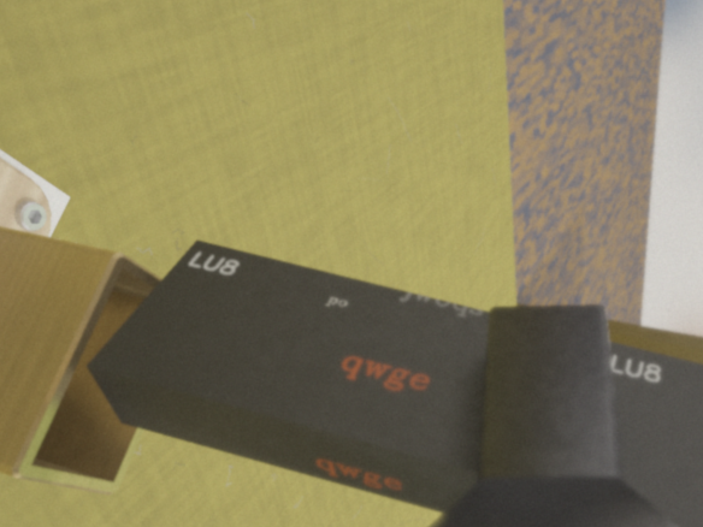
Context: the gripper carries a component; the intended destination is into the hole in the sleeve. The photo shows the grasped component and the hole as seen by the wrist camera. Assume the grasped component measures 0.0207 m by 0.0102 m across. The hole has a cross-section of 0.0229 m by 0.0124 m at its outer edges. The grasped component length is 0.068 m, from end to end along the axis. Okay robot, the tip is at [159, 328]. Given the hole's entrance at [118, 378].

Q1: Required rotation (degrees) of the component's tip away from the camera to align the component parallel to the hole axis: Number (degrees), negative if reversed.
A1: +7
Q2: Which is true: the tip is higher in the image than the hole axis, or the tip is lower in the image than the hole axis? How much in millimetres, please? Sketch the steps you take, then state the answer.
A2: Tip at [159, 328], hole at [118, 378]
Gap along the axis ≈ 3.0 mm
Pushed straight in, it lands at [138, 323]
Its miss has a component of 59.3 px up in the image
Scale that way ≈ 8.65 px/mm
Offset = 59.3 / 8.65 = 6.9 mm
Answer: higher, 6.9 mm
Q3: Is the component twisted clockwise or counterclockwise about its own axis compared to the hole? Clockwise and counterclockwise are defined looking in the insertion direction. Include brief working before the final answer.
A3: Across its tip, its midline runs from [104, 396] to [207, 270]
Matched to the hole, that would run from [123, 412] to [193, 249]
So it's rolled about 25° clockwise
Answer: clockwise
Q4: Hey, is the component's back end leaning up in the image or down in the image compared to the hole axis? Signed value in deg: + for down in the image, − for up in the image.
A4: 0
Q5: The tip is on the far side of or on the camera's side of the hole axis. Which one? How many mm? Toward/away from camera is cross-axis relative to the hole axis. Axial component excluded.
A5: far side, 0.4 mm
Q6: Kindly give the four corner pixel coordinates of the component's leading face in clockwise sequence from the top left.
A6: [196, 239], [217, 299], [120, 423], [85, 365]
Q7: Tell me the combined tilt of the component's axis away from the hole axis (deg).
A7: 7°
